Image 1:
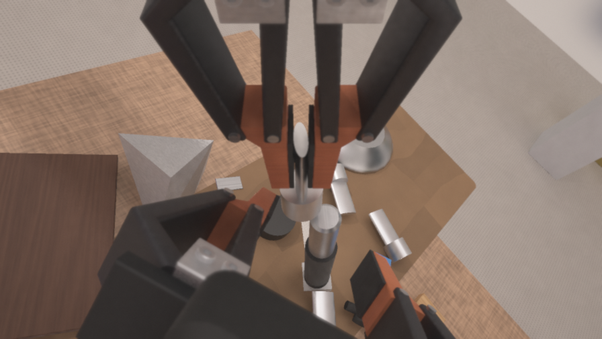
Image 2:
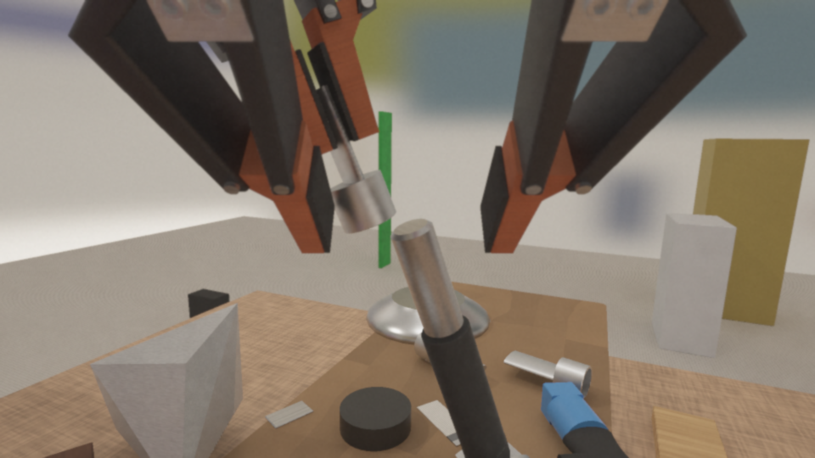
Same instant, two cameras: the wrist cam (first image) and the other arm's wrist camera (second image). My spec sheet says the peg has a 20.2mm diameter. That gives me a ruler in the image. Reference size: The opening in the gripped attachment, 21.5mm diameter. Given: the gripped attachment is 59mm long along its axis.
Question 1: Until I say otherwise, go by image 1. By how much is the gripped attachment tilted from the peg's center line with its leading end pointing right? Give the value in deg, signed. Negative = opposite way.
1

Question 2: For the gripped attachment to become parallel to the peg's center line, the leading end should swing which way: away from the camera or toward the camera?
away

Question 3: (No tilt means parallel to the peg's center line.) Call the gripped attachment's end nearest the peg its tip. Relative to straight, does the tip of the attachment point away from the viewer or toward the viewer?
toward

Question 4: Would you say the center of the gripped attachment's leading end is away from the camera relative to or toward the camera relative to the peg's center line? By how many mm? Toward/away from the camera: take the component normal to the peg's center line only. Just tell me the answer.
3.5 mm away

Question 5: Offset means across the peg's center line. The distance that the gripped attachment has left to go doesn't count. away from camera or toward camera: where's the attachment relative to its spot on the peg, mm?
away from camera, 3.5 mm

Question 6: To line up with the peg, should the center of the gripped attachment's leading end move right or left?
right

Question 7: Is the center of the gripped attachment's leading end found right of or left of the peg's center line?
left
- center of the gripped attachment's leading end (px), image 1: (301, 204)
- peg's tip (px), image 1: (325, 217)
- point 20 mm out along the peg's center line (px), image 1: (328, 203)
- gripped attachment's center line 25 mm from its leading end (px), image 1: (301, 180)
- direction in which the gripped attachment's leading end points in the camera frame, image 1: [0.01, 0.61, 0.79]
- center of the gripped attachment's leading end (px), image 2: (370, 221)
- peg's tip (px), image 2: (410, 226)
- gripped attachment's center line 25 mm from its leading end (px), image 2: (348, 169)
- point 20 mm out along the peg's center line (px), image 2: (396, 185)
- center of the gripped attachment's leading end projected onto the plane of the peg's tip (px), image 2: (376, 238)
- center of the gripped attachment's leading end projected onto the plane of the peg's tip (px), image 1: (301, 209)
